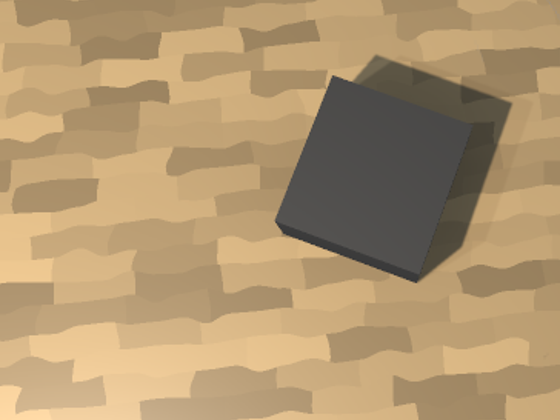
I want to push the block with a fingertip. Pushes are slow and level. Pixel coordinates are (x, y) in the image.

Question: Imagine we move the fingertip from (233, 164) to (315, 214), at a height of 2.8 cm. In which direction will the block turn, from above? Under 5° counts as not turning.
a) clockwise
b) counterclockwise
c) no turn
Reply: b
